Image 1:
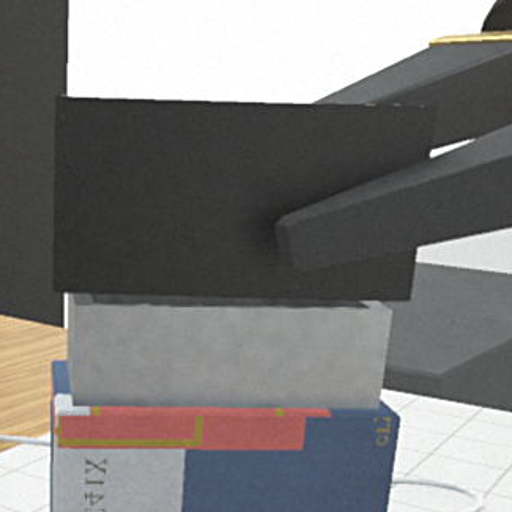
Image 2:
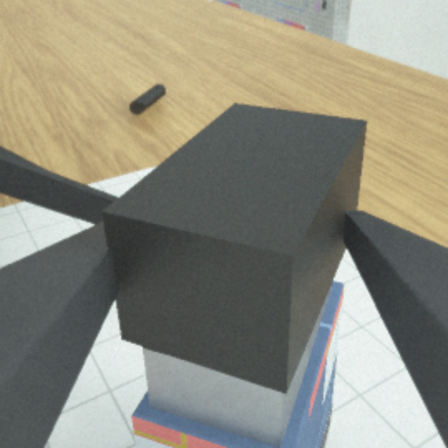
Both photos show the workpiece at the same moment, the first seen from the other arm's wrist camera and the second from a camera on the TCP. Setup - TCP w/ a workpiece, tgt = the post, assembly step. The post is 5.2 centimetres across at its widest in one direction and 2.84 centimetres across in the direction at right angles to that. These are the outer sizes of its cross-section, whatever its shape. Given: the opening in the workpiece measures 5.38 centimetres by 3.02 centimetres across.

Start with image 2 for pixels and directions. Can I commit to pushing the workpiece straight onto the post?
Not yet. Turn the workpiece 3 degrees anticlockwise, as seen from its top. Then slide it straight on.
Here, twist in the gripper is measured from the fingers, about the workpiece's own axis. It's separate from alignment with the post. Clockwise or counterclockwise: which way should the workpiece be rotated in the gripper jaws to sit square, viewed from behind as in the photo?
Counterclockwise
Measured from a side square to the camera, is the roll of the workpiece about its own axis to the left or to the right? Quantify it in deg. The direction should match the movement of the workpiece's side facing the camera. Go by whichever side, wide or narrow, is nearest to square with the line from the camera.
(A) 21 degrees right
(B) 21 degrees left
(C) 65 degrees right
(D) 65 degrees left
B
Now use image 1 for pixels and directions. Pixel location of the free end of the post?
(219, 291)
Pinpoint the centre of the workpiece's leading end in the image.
(218, 279)
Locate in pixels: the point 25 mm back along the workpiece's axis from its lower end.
(229, 128)
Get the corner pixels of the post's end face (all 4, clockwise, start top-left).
(68, 275), (341, 279), (392, 310), (74, 305)
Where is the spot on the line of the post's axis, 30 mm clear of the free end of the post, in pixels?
(232, 109)
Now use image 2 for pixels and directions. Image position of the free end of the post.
(253, 283)
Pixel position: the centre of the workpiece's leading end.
(255, 275)
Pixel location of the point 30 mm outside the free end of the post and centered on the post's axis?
(253, 165)
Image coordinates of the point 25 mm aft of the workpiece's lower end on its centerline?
(255, 177)
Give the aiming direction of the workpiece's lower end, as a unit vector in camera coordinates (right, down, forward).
[0.02, 0.88, 0.47]
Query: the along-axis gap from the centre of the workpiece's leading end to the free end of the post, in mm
2.0 mm
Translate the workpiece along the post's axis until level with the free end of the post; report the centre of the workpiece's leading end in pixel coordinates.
(255, 282)
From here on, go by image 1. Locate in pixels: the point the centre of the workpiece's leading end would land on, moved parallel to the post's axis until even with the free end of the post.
(217, 291)
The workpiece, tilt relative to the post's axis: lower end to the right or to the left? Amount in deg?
0 degrees
